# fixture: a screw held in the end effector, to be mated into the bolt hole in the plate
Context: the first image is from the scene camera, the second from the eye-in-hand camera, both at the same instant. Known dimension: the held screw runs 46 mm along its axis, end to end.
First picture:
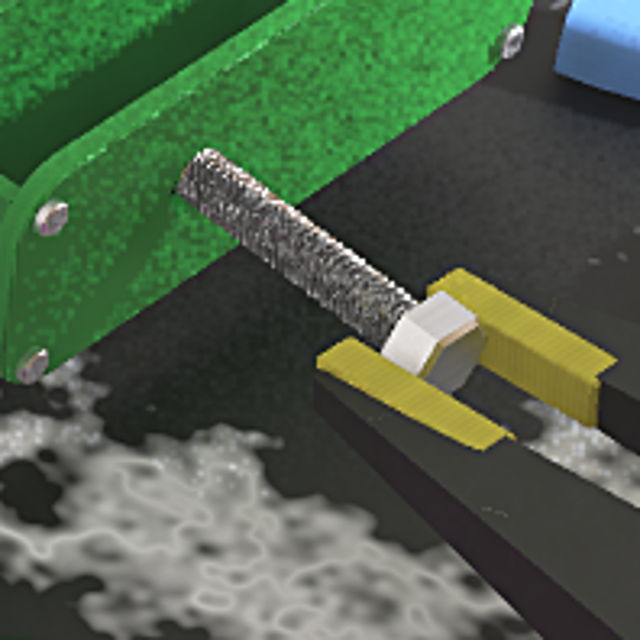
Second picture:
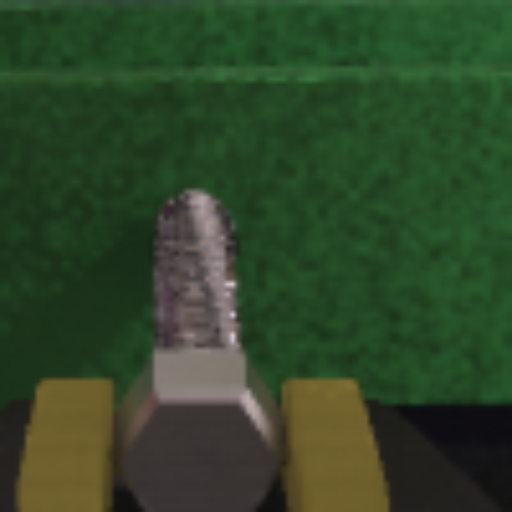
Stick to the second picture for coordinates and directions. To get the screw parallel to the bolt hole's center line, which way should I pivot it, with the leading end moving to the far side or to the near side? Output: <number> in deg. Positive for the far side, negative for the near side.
1.1
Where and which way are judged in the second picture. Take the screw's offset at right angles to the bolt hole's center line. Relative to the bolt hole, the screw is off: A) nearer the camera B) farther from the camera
A
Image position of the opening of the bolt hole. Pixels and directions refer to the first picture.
[192, 186]
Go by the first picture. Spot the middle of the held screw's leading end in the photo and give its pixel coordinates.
[196, 171]
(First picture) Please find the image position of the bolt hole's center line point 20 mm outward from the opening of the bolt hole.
[307, 263]
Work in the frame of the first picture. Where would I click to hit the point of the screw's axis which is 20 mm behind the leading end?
[306, 255]
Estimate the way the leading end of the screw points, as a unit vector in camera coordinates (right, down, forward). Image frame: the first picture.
[-0.63, -0.56, 0.55]
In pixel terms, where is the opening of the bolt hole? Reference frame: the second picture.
[194, 250]
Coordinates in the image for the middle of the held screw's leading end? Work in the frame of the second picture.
[194, 225]
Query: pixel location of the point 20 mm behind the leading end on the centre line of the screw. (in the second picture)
[196, 313]
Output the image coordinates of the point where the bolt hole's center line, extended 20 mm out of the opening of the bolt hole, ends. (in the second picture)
[207, 335]
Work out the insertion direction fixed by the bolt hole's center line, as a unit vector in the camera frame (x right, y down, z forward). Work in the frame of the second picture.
[-0.04, -0.34, 0.94]
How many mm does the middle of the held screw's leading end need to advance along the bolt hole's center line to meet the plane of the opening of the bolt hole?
0 mm
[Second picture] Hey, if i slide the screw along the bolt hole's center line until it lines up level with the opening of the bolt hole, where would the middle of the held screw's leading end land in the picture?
[193, 224]
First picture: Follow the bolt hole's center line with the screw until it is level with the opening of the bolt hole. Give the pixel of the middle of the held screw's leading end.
[194, 170]
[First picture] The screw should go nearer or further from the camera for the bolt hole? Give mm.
Further, 2 mm.
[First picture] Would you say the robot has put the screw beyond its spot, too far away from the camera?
No
